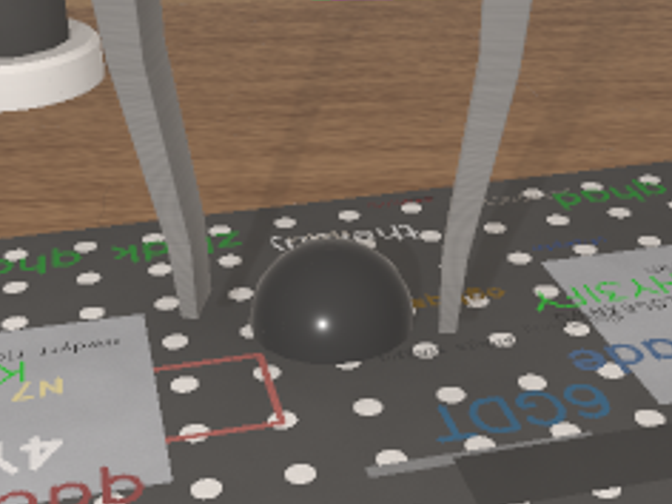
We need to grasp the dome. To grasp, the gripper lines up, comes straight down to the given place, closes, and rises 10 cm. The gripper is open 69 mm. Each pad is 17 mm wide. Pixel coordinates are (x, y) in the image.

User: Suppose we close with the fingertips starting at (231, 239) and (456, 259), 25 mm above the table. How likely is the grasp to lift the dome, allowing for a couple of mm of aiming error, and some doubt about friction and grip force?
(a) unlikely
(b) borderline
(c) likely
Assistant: a
